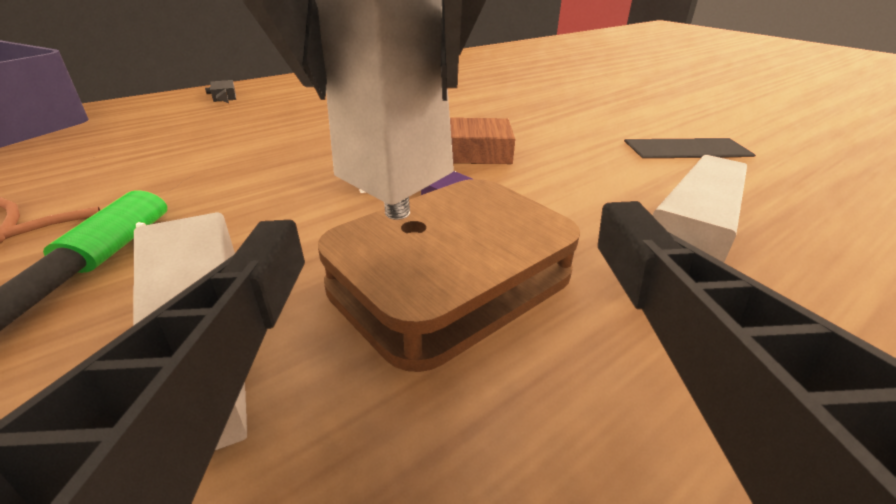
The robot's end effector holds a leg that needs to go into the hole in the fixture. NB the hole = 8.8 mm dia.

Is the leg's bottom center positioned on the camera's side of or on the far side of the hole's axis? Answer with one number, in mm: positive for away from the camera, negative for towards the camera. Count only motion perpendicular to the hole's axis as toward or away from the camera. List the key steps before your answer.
Bottom at [397, 213], hole at [413, 227]
Gap along the axis ≈ 10.5 mm
Pushed straight in, it lands at [399, 241]
Its miss has a component of 13.4 px towards the camera
Scale that way ≈ 1.61 px/mm
Offset = 13.4 / 1.61 = 8.3 mm
So: -8.3

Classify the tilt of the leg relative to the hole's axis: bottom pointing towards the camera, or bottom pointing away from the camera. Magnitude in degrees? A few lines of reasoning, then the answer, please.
Bottom at [397, 213]
50 mm back along its center line: [383, 43]
If it were straight, that would be at [388, 39]
The difference has a component of 2.9 px towards the camera
At about 0.78 px/mm, that's 2.9 / 0.78 = 3.7 mm
Its tail end leans asin(3.7 / 50) = 4° that way, so its bottom points away from the camera
So: 4 degrees away

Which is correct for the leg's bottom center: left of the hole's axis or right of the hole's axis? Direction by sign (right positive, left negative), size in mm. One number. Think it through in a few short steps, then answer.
Bottom at [397, 213], hole at [413, 227]
Gap along the axis ≈ 10.5 mm
Pushed straight in, it lands at [399, 241]
Its miss has a component of 15.1 px left
Scale that way ≈ 3.01 px/mm
Offset = 15.1 / 3.01 = 5.0 mm
So: -5.0

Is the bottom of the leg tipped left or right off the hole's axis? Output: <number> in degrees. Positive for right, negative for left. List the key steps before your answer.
Bottom at [397, 213]
50 mm back along its center line: [383, 43]
If it were straight, that would be at [388, 39]
The difference has a component of 4.9 px left
At about 4.07 px/mm, that's 4.9 / 4.07 = 1.2 mm
Its tail end leans asin(1.2 / 50) = 1° that way, so its bottom points right
So: 1
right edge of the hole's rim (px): [426, 227]
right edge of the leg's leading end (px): [409, 212]
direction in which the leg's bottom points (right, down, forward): [0.00, 0.78, 0.63]
